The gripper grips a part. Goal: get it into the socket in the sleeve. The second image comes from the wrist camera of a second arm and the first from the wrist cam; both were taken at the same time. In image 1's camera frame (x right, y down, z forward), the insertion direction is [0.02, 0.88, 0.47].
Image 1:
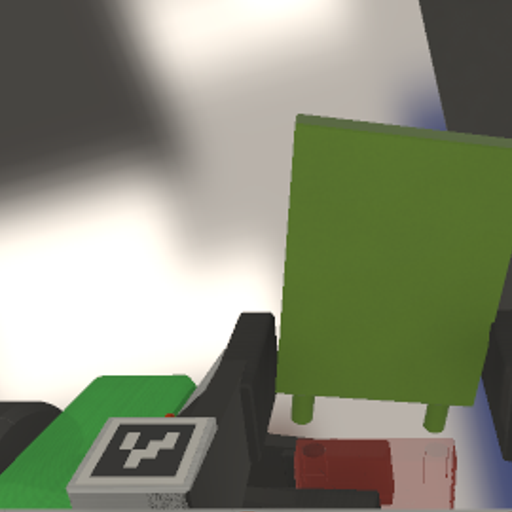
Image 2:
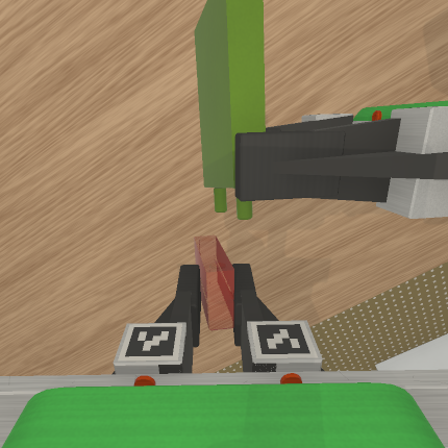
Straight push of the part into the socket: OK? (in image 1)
No. Tilt the part's back end 8° left, pivoting on its tip. Turn it 5° clockwise, as seen from its back end. Move the part 1.7 mm right and 8.0 mm away from the camera. Then guide it straight in.

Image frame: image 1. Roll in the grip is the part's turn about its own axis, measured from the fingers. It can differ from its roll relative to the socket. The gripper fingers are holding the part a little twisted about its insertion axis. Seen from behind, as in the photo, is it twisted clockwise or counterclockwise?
Counterclockwise
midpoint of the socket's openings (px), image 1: (375, 449)
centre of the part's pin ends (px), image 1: (368, 424)
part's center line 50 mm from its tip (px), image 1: (399, 227)
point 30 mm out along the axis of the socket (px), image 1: (373, 350)
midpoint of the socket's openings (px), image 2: (211, 251)
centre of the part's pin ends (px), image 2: (231, 215)
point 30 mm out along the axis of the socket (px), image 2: (208, 172)
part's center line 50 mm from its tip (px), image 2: (225, 66)
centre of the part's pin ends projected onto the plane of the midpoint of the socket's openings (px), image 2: (232, 250)
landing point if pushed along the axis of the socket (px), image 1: (369, 469)

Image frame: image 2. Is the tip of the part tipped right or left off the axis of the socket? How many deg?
right, 1°

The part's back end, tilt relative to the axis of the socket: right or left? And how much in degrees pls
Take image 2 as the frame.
left, 1°

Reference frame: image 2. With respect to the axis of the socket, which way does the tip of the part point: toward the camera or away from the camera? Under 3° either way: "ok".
toward

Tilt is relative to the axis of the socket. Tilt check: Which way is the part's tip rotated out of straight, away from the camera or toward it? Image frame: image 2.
The tip is rotated 8° toward the camera.
